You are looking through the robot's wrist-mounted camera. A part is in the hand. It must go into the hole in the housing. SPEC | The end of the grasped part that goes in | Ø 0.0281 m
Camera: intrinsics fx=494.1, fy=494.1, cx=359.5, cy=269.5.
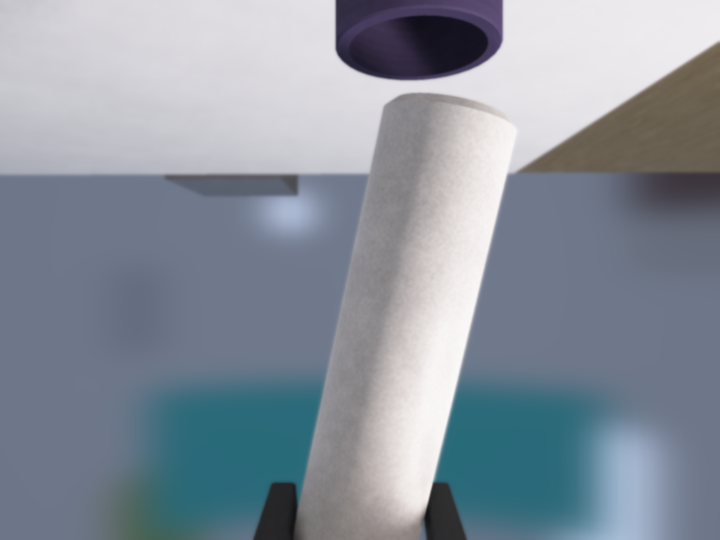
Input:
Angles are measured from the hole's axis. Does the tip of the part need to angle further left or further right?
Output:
Further left
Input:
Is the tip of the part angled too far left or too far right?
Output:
Too far right
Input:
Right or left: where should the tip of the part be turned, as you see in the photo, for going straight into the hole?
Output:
left
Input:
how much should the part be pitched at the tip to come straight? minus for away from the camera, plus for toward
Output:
-4°
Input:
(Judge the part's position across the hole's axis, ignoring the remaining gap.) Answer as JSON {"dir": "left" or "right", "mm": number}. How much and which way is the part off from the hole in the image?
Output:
{"dir": "right", "mm": 7.0}
